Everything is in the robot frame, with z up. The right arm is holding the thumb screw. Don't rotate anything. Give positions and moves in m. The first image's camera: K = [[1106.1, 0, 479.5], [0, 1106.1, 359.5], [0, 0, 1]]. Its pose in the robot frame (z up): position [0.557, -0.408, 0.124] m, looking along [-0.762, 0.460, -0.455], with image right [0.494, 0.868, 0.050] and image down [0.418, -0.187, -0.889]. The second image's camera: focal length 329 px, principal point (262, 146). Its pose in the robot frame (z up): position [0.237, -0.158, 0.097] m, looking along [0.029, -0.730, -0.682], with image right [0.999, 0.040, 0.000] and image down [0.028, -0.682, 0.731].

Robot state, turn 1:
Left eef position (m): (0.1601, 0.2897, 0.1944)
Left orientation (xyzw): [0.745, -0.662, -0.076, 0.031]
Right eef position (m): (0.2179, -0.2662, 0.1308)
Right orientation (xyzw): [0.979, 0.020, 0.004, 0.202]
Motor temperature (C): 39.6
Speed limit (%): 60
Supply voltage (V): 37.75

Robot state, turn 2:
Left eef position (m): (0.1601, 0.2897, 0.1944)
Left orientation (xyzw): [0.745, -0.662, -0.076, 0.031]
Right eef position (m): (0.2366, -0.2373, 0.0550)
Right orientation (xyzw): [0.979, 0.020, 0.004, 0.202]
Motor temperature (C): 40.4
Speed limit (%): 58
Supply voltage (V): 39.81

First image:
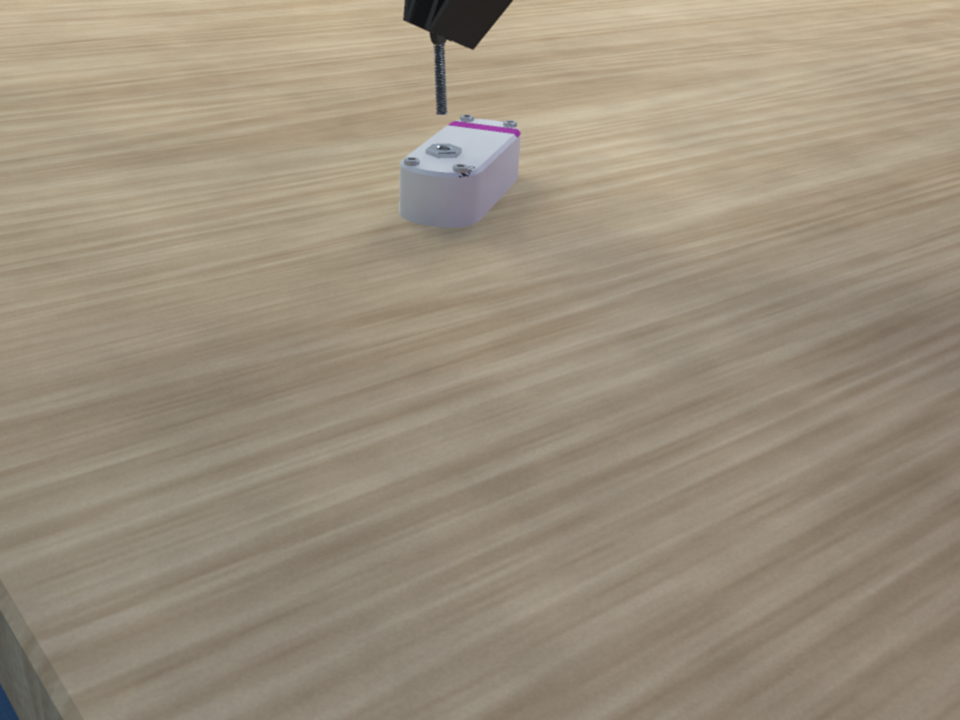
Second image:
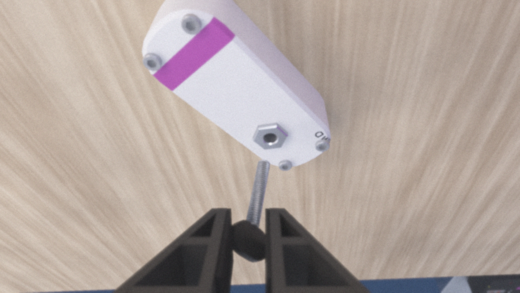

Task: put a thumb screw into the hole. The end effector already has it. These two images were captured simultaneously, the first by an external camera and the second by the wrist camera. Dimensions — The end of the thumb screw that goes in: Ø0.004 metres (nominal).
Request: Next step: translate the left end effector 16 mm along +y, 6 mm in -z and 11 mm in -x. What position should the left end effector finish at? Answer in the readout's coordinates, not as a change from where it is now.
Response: (0.1491, 0.3057, 0.1884)

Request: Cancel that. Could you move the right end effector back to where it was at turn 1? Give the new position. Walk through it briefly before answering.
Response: Now at (0.2366, -0.2373, 0.0550)
Move by (-0.0187, -0.0289, 0.0758)
x: 0.2366 - 0.0187 = 0.2179
y: -0.2373 - 0.0289 = -0.2662
z: 0.0550 + 0.0758 = 0.1308
Answer: (0.2179, -0.2662, 0.1308)

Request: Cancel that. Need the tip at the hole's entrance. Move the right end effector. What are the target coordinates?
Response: (0.2387, -0.2372, 0.0444)
